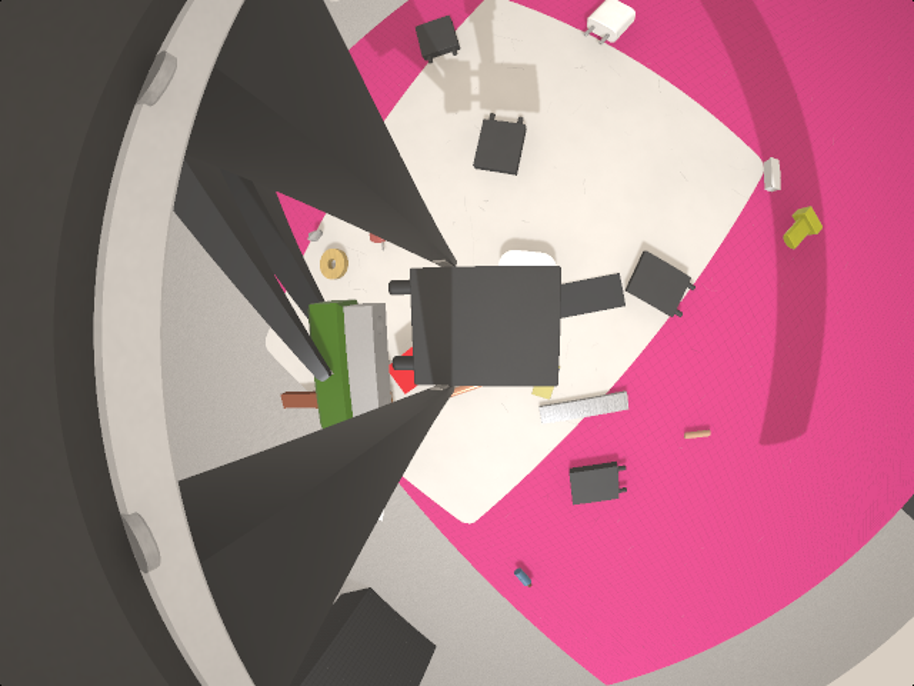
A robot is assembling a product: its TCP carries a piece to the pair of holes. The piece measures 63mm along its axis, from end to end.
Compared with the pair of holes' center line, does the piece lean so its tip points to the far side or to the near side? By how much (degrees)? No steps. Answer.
0°

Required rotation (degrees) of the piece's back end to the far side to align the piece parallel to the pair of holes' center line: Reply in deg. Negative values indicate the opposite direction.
0

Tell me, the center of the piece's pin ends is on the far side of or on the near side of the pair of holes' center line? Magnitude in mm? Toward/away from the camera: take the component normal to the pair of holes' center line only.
Far side, 10 mm

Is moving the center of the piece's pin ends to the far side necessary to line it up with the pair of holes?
No

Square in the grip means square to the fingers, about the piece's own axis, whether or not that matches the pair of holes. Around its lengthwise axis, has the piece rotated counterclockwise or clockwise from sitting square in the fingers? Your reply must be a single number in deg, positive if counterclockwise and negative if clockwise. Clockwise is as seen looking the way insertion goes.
9

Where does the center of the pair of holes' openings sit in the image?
x=382, y=365

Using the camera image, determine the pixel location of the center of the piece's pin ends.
x=391, y=325

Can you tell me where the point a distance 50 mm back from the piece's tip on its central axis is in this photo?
x=522, y=325

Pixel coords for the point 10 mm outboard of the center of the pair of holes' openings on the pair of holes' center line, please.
x=409, y=366

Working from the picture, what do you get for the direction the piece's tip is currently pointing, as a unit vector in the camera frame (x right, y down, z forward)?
[-0.99, 0.00, 0.12]

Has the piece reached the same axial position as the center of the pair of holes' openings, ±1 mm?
Yes

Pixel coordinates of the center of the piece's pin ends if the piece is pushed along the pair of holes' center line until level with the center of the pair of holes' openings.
x=391, y=325

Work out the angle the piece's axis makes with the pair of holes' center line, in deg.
0°
